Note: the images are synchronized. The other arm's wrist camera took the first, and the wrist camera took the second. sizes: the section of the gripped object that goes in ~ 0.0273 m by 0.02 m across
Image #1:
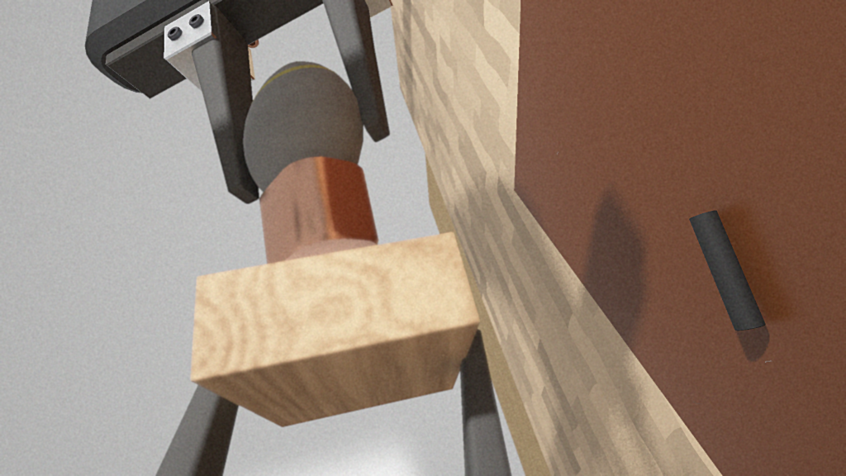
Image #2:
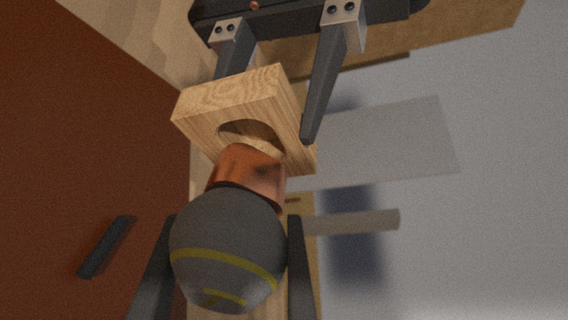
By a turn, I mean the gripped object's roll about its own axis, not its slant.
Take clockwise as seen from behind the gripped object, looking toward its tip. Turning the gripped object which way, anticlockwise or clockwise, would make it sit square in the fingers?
Anticlockwise
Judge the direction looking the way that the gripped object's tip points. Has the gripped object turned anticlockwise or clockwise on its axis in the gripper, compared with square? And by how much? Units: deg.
32° clockwise
